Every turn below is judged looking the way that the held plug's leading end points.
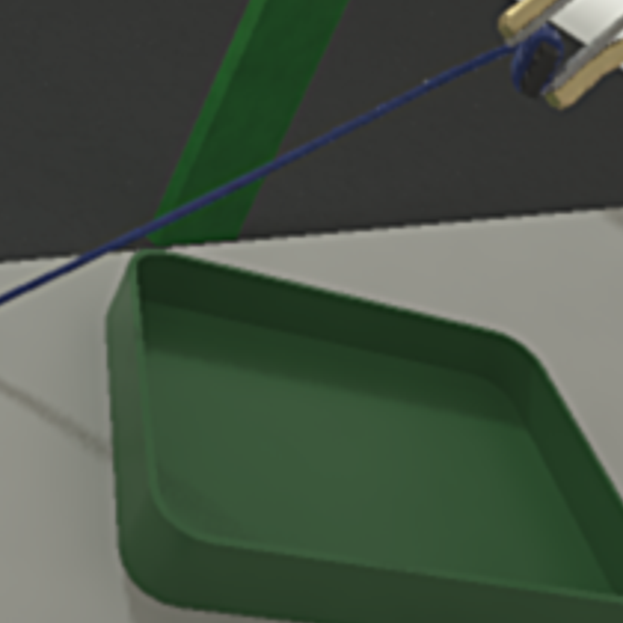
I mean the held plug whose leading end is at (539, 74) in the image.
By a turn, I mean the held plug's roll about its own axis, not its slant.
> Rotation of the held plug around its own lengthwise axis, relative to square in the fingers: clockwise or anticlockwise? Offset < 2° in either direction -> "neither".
Clockwise
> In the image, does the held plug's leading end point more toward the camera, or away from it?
Toward
